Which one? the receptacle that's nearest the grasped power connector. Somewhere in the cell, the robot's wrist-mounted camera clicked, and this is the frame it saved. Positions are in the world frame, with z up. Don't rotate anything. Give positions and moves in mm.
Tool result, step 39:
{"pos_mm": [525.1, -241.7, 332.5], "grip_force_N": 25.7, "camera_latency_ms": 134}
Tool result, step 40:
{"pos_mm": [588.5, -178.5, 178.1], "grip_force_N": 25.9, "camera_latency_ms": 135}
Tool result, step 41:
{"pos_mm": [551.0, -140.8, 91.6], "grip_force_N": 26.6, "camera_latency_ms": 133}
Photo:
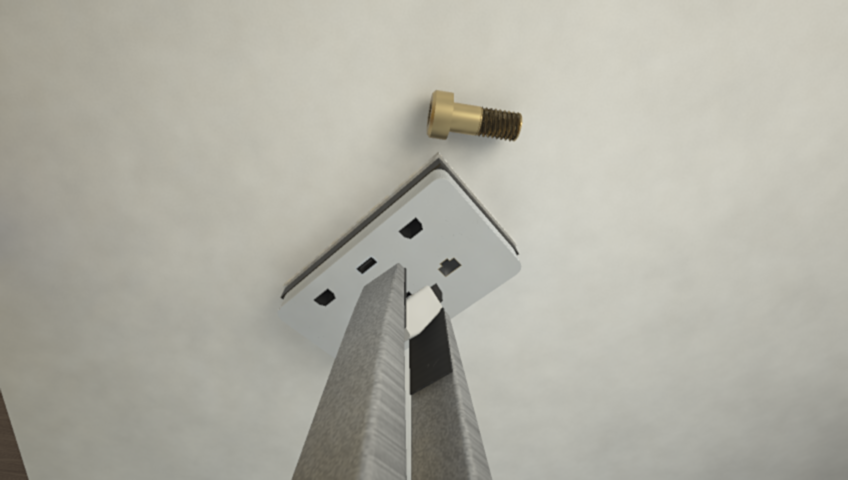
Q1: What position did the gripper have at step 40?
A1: [588.5, -178.5, 178.1]
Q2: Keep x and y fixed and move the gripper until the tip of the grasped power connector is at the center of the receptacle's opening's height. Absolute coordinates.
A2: [551.0, -140.8, 40.1]
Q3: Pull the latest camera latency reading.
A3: 133 ms
